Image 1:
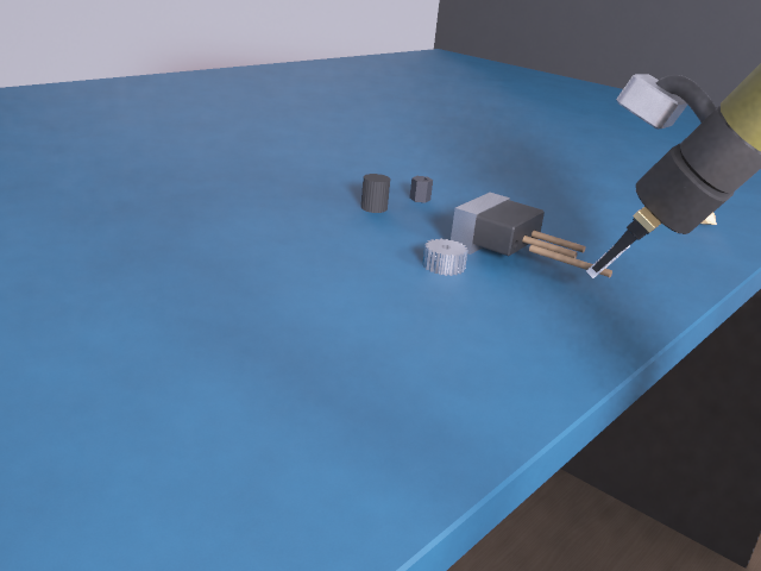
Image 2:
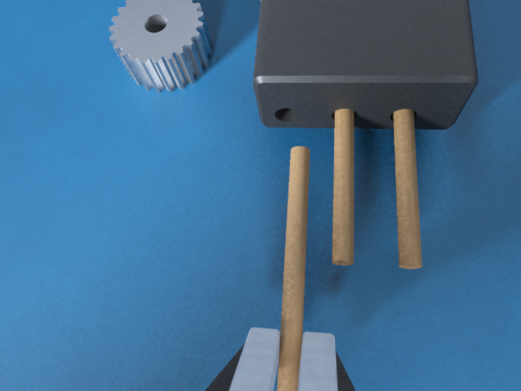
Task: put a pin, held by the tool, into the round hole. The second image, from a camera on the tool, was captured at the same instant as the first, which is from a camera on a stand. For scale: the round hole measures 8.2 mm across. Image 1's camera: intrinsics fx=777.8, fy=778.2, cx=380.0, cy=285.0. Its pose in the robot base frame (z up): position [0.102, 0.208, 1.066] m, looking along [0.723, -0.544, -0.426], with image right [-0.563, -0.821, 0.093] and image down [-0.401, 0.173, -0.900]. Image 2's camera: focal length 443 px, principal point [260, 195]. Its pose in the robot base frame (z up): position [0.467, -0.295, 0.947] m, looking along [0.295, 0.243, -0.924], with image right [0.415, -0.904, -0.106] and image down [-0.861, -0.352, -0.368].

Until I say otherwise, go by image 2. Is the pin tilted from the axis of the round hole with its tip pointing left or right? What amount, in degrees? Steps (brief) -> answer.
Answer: Tip at [300, 150]
50 mm back along its center line: [292, 312]
If it were straight, that would be at [292, 312]
The difference has a component of 0.0 px left
At about 3.63 px/mm, that's 0.0 / 3.63 = 0.0 mm
Its rear end leans asin(0.0 / 50) = 0° that way
Final answer: 0°
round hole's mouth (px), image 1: [515, 244]
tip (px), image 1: [530, 248]
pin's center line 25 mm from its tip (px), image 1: [557, 256]
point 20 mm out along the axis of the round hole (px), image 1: [536, 251]
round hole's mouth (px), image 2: [287, 115]
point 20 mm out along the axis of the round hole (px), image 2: [283, 170]
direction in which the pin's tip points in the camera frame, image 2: [0.08, -0.93, 0.36]
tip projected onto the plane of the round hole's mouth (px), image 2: [302, 116]
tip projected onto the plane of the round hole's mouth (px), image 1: [517, 243]
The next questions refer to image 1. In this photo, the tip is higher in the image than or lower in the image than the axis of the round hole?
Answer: higher
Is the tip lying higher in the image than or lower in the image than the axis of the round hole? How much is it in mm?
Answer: 1.1 mm higher
